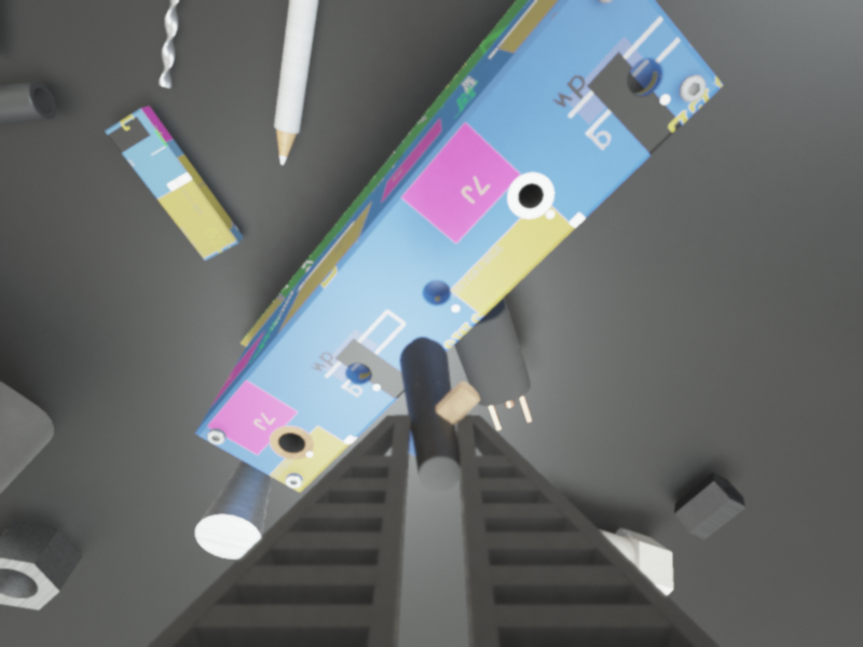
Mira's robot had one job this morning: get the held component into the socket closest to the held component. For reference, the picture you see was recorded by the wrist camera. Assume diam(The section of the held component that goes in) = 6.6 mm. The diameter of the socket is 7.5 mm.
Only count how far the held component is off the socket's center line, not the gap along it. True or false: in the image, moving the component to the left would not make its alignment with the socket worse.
False
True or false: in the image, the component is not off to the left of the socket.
False
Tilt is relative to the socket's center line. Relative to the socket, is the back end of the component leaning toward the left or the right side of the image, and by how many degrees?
Toward the right side, 4 degrees
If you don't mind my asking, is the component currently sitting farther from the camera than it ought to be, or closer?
farther
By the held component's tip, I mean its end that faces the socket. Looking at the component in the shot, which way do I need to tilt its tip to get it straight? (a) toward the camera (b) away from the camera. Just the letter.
a
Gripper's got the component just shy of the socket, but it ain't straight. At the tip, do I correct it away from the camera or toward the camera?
Toward
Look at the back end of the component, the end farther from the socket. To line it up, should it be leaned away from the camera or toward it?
Away
